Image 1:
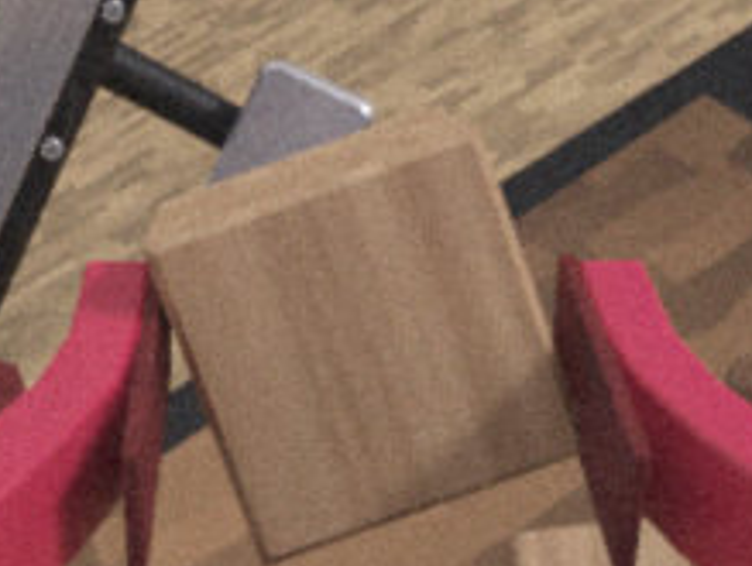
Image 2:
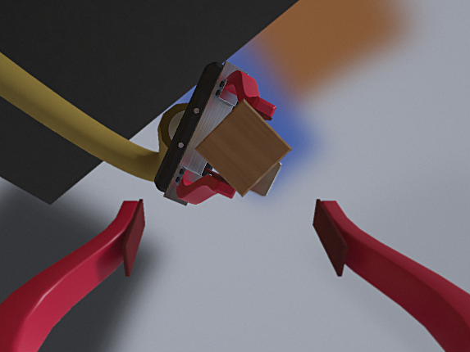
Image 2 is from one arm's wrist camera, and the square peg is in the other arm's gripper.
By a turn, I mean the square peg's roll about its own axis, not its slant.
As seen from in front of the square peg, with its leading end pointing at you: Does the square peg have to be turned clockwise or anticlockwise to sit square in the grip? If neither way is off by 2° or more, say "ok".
Anticlockwise
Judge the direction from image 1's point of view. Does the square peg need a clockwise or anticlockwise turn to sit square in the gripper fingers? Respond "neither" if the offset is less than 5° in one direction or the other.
Clockwise
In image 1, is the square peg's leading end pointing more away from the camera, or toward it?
Away
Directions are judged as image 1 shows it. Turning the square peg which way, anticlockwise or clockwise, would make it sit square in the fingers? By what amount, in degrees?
19.9° clockwise
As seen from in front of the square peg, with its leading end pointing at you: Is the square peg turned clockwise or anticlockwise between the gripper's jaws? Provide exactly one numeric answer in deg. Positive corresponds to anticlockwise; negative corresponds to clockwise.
-19.9
